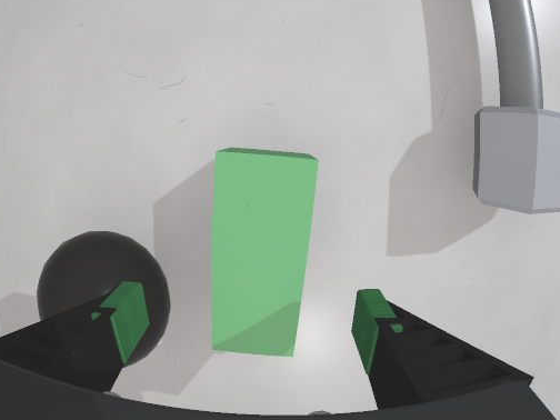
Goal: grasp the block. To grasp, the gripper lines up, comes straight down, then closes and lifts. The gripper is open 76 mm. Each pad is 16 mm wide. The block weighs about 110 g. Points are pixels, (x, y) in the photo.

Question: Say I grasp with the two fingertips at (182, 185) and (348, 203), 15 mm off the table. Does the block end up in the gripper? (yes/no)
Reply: yes
